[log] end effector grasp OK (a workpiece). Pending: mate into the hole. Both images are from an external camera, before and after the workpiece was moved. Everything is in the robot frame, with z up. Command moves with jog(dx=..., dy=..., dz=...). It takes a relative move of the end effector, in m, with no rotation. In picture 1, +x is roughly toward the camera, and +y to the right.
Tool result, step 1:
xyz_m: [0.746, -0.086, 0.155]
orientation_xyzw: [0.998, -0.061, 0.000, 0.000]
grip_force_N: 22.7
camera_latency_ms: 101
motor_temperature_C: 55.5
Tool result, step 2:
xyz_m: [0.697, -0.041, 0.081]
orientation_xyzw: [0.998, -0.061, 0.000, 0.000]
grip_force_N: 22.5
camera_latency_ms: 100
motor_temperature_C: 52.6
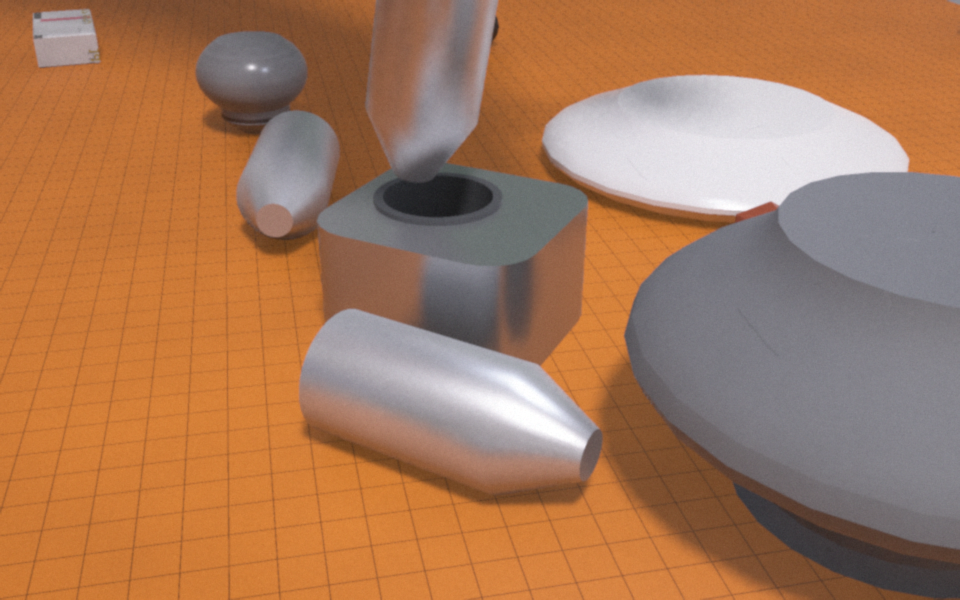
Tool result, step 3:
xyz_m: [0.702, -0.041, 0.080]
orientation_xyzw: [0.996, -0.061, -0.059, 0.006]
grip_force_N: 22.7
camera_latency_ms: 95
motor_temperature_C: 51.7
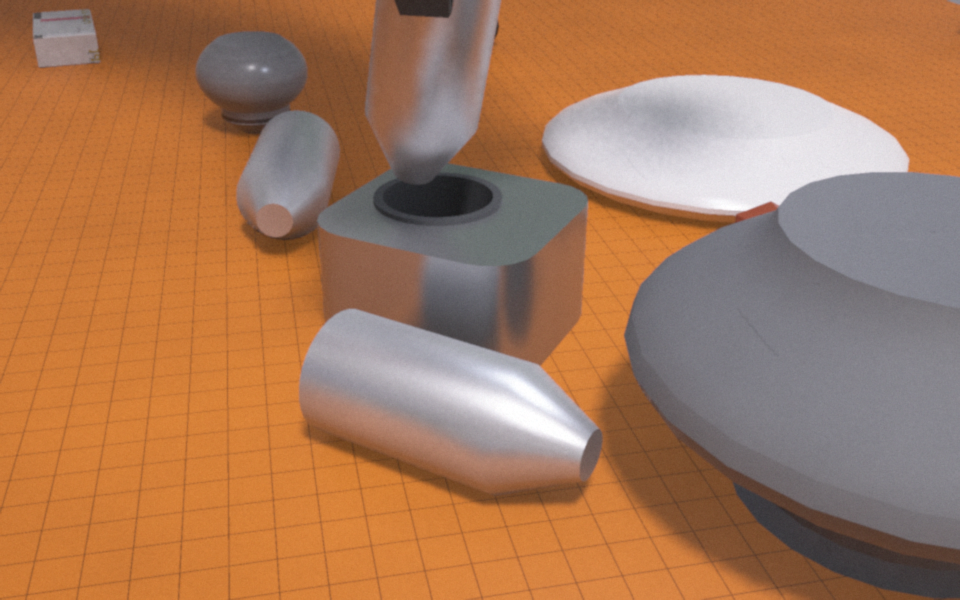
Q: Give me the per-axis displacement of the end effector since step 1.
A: [-0.044, 0.045, -0.075]
